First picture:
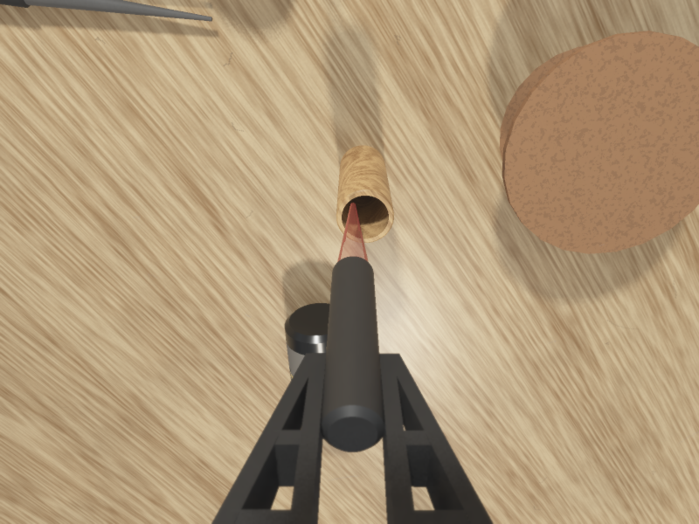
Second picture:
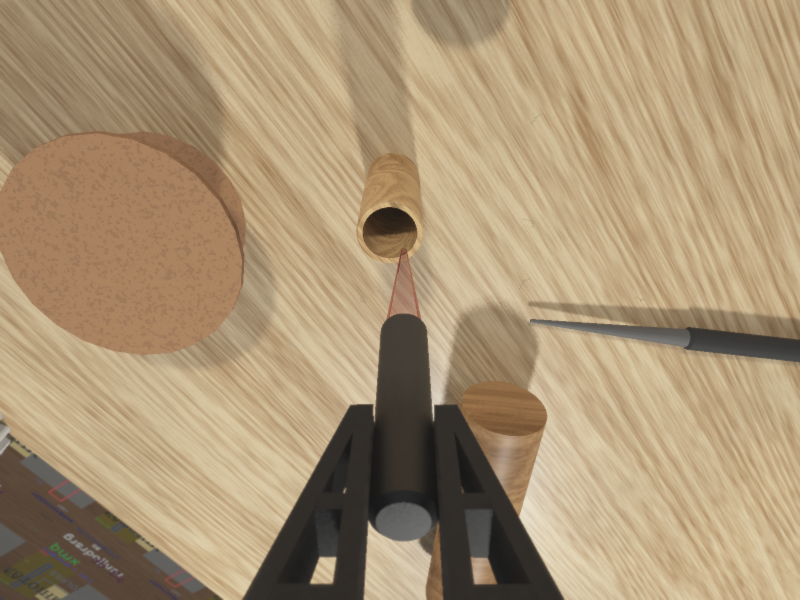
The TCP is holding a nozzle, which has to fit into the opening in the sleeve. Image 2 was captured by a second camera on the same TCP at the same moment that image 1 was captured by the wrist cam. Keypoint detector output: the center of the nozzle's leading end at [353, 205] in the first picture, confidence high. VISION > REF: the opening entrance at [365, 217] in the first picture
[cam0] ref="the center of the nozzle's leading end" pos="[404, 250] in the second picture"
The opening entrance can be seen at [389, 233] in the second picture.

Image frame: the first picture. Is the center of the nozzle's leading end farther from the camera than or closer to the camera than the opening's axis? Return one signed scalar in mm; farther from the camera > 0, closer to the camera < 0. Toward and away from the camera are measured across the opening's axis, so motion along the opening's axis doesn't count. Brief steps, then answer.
The first picture: tip at [353, 205], opening at [365, 217]
The second picture: tip at [404, 250], opening at [389, 233]
Let g be the gap along the axis, d the offset away from the first picture's camera, and s the offset to the right in the first picture
s ≈ -3.3 mm
In the first picture it looks -3.5 mm out along the axis: 0.4 g + 0.92 d + 0.03 s = -3.5
In the second picture it looks 4.0 mm out along the axis: 0.37 g - 0.92 d + 0.09 s = 4.0
Solving: g = 1.2 mm, d = -4.2 mm
So: -4.2

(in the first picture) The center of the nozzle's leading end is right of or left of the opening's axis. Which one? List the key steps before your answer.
Tip at [353, 205], opening at [365, 217]
Gap along the axis ≈ 1.1 mm
Pushed straight in, it lands at [353, 203]
Its miss has a component of 11.8 px left
Scale that way ≈ 3.59 px/mm
Offset = 11.8 / 3.59 = 3.3 mm
So: Left
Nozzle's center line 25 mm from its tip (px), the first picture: [352, 246]
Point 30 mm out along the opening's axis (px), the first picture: [367, 270]
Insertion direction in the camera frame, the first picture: [0.00, -0.47, 0.88]
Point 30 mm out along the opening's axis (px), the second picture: [386, 290]
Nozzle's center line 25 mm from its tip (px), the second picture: [403, 299]
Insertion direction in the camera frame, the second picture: [0.00, -0.47, 0.88]
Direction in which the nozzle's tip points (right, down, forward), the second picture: [0.00, -0.47, 0.88]
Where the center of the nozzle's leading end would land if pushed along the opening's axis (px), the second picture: [404, 249]

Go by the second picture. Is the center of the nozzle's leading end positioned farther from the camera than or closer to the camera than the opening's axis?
Farther

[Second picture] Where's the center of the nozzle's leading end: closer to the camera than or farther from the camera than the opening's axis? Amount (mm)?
4.0 mm farther
